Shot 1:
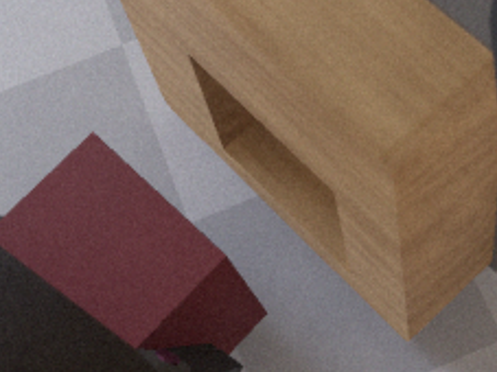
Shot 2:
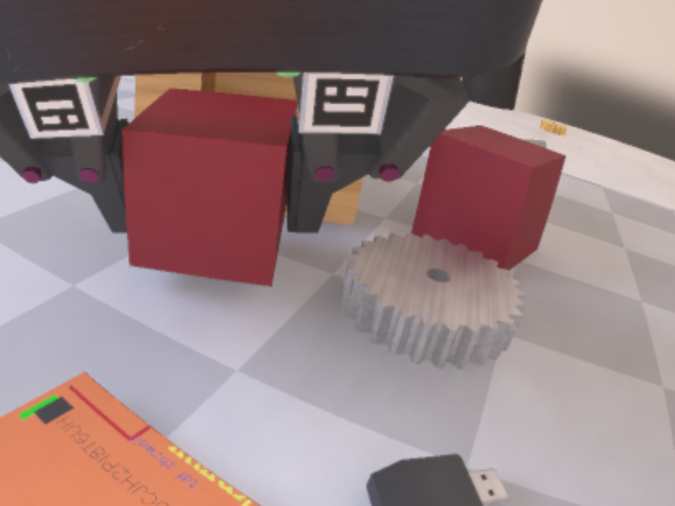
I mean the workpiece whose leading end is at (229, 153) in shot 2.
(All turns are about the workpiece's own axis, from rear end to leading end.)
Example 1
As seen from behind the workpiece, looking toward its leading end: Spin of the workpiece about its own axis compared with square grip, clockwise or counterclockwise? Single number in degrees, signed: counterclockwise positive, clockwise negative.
-4
